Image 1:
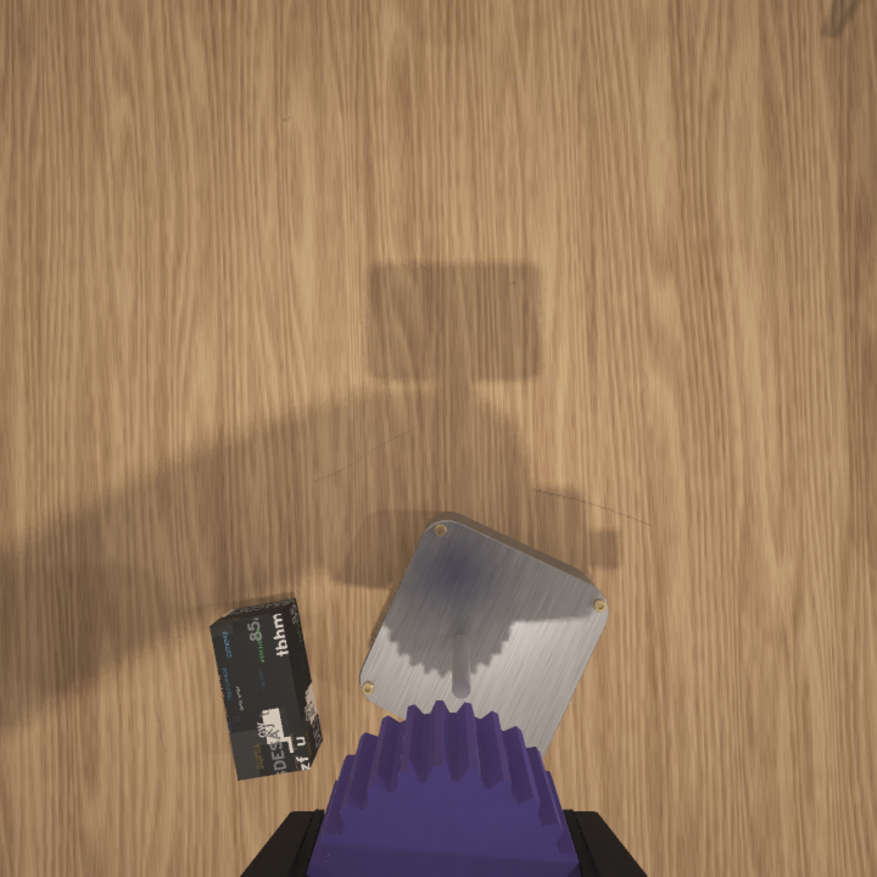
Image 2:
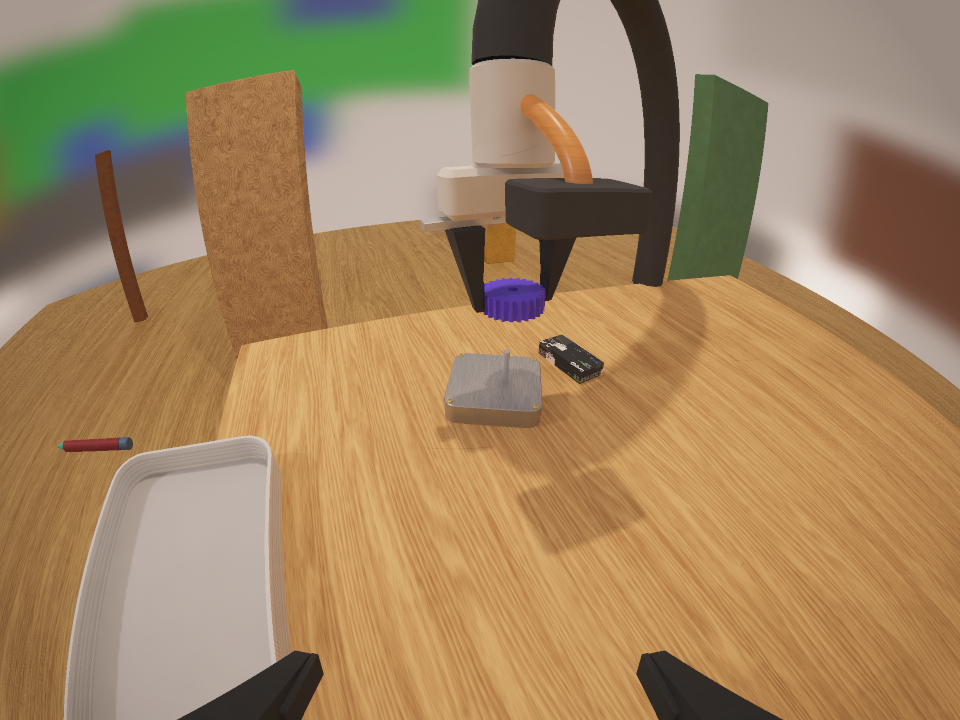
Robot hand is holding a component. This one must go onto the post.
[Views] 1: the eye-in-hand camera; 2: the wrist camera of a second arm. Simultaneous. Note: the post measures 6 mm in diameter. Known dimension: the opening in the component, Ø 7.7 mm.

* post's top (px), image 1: [461, 689]
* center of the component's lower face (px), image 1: [444, 814]
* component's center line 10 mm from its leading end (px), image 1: [444, 870]
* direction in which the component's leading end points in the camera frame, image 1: [0.00, 0.00, 1.00]
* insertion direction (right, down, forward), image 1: [0.04, 0.01, 1.00]
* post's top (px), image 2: [506, 351]
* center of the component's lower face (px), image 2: [512, 308]
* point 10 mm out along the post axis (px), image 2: [507, 340]
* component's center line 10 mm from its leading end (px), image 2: [512, 295]
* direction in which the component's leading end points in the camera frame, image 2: [0.03, 0.84, 0.54]
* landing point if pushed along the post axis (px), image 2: [510, 349]
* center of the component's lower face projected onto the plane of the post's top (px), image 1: [449, 694]

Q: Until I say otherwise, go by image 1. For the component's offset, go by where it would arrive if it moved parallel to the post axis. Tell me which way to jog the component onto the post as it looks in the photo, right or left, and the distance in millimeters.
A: Right, 4 millimeters

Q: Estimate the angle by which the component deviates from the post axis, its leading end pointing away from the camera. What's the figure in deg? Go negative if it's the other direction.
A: 0

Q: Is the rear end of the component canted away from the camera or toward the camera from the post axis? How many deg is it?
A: 0°

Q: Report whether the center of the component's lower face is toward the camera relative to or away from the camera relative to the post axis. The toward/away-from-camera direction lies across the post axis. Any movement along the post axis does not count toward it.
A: away

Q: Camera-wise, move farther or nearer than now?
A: Nearer

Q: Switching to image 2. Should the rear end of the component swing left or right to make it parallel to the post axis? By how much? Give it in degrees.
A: 2° right

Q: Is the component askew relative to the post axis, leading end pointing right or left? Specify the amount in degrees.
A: 2° right

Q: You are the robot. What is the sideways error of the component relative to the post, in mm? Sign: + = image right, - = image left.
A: +3 mm

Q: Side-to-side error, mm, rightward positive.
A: 3 mm
